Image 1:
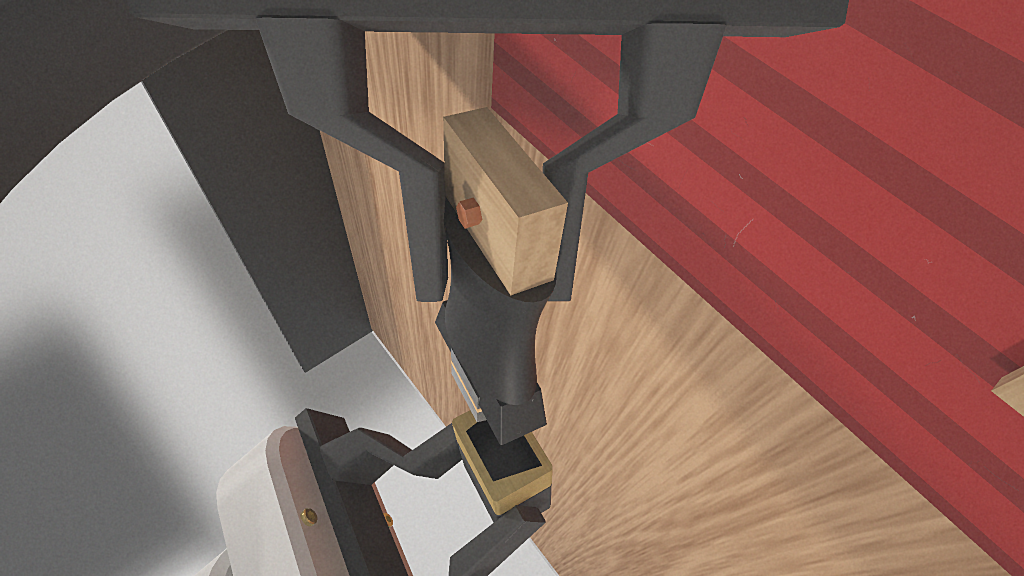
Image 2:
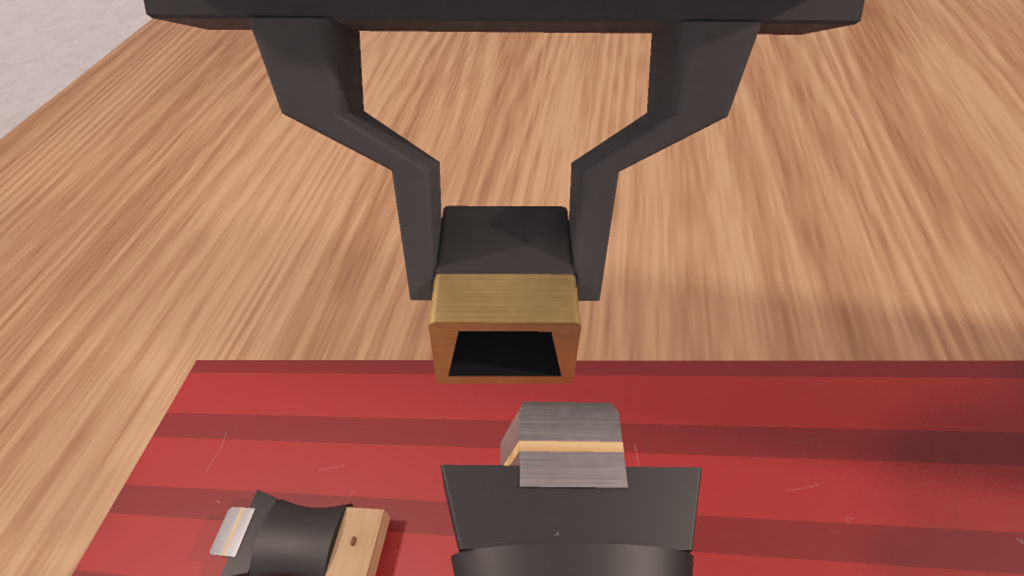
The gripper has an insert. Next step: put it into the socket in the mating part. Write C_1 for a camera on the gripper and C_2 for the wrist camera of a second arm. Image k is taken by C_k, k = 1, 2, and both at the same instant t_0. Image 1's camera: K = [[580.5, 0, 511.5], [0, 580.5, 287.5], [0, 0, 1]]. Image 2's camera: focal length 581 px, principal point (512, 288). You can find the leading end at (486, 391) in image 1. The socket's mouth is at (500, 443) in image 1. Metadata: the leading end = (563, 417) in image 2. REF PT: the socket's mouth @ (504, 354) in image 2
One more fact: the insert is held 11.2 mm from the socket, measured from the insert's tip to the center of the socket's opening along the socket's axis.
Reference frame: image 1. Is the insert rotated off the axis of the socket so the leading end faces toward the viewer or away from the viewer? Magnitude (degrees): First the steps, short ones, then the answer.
If it were straight, the insert would be seen about 28° from end-on
It's seen about 31° from end-on
Its back end leans 31 - 28 = 3° away from the viewer, so its leading end points toward the viewer
Answer: 3° toward
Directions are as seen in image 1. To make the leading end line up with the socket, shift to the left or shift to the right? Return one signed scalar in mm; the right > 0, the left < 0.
1.8
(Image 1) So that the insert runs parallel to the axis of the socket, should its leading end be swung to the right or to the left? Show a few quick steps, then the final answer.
Leading end at (486, 391)
50 mm back along its center line: (495, 249)
If it were straight, that would be at (465, 261)
The difference has a component of 31.0 px to the right
At about 5.54 px/mm, that's 31.0 / 5.54 = 5.6 mm
Its back end leans asin(5.6 / 50) = 6° that way, so its leading end points to the left
Answer: Right
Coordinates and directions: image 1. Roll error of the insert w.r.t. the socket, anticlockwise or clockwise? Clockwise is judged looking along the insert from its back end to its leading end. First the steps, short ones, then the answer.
Across its leading end, its midline runs from (466, 399) to (505, 383)
Matched to the socket, that would run from (466, 400) to (505, 383)
So it's rolled about 2° clockwise
Answer: Clockwise
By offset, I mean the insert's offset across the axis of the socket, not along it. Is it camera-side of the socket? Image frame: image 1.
No.
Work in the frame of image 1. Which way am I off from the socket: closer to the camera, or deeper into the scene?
Deeper into the scene.
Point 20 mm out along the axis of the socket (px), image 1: (496, 408)
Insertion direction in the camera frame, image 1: [0.04, 0.61, 0.79]
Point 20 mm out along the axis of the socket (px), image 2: (504, 464)
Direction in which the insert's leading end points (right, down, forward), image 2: [0.00, -0.79, 0.61]
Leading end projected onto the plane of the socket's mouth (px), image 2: (559, 360)
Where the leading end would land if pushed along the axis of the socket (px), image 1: (489, 411)
